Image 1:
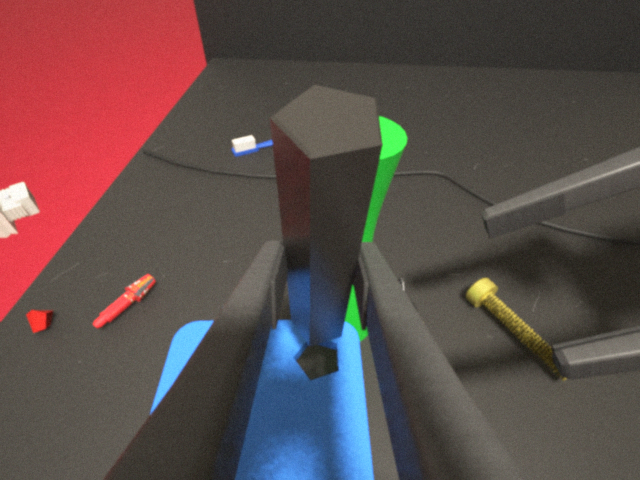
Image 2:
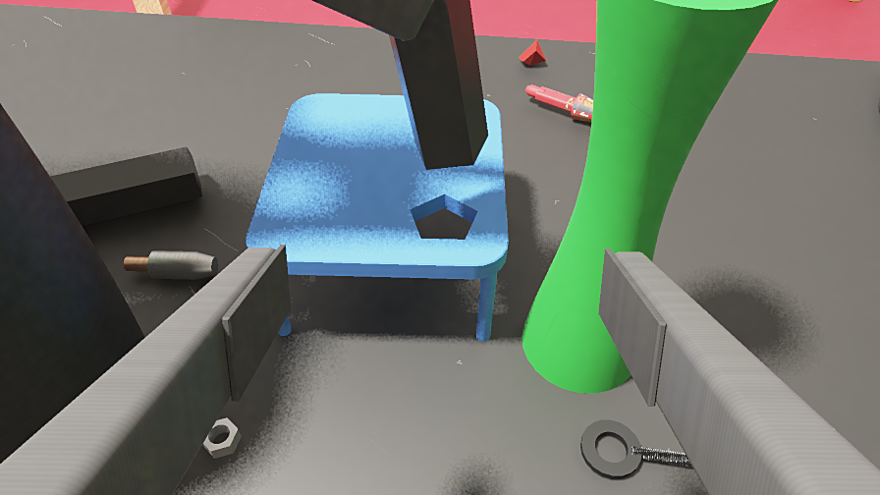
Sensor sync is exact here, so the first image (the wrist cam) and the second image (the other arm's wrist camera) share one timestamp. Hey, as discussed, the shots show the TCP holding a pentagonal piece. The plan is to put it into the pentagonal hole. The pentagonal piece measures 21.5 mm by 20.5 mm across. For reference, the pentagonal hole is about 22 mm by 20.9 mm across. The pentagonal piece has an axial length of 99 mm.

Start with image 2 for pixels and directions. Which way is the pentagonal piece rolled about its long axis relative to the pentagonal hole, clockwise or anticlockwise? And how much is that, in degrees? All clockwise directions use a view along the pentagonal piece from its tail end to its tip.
clockwise, 2 degrees
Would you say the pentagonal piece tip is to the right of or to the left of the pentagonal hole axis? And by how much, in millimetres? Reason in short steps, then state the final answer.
Tip at (451, 148), pentagonal hole at (443, 218)
Gap along the axis ≈ 27.8 mm
Pushed straight in, it lands at (449, 218)
Its miss has a component of 6.0 px to the right
Scale that way ≈ 3.13 px/mm
Offset = 6.0 / 3.13 = 1.9 mm
=> right, 1.9 mm
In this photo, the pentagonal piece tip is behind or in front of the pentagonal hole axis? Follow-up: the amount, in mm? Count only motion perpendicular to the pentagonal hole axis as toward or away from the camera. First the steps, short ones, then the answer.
Image 2: tip at (451, 148), pentagonal hole at (443, 218)
Image 1: tip at (318, 321), pentagonal hole at (318, 357)
Let g be the gap along the axis, d the offset away from image 2's camera, and s the offset to the right in image 2
s ≈ 1.9 mm
In image 2 it looks 19.9 mm out along the axis: 0.72 g + 0.69 d = 19.9
In image 1 it looks 0.1 mm across the axis (right is positive): -1.0 d - 0.03 s = 0.1
Solving: g = 27.8 mm, d = -0.2 mm
=> in front, 0.2 mm
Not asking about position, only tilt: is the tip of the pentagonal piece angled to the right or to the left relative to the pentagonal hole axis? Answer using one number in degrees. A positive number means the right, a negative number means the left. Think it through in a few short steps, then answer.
Tip at (451, 148)
30 mm back along its center line: (433, 54)
If it were straight, that would be at (453, 52)
The difference has a component of 20.7 px to the left
At about 3.98 px/mm, that's 20.7 / 3.98 = 5.2 mm
Its tail end leans asin(5.2 / 30) = 10° that way, so its tip points to the right
=> 10
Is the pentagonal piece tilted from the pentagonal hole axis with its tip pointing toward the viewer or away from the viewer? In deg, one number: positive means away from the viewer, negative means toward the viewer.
1
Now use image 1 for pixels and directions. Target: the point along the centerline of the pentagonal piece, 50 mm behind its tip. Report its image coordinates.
(322, 257)
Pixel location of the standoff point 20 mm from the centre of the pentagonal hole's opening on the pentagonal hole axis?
(318, 335)
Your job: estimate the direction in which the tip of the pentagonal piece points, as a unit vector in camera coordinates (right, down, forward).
[-0.02, 0.57, 0.82]
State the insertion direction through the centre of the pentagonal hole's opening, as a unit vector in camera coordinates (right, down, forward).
[-0.01, 0.70, 0.71]
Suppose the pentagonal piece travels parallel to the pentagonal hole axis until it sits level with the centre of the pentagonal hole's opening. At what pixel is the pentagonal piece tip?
(318, 353)
